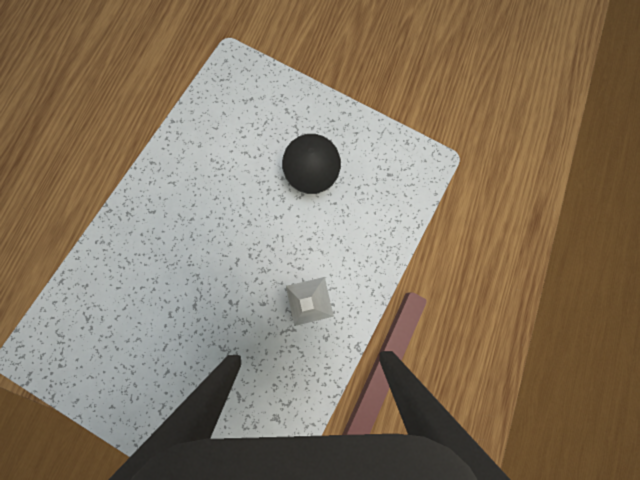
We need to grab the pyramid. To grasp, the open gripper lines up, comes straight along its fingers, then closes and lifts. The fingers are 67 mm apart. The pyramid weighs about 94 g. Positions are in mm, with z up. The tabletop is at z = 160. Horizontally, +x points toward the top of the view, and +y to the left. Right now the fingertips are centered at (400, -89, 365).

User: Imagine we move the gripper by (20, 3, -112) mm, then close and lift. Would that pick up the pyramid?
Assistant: Yes

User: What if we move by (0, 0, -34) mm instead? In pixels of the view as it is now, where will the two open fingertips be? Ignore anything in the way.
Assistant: (255, 348) and (367, 345)

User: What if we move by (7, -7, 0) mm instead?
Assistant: (256, 345) and (393, 341)

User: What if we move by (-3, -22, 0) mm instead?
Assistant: (286, 366) and (424, 362)

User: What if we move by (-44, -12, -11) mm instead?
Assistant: (267, 448) and (402, 444)
